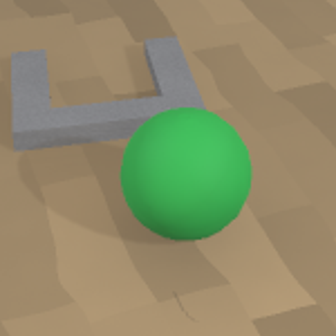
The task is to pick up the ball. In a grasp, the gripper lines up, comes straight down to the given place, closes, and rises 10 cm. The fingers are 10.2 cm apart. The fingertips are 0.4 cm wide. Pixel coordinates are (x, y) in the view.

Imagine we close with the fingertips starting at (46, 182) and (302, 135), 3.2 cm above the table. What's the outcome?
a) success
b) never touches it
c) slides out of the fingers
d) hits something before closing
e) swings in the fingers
a
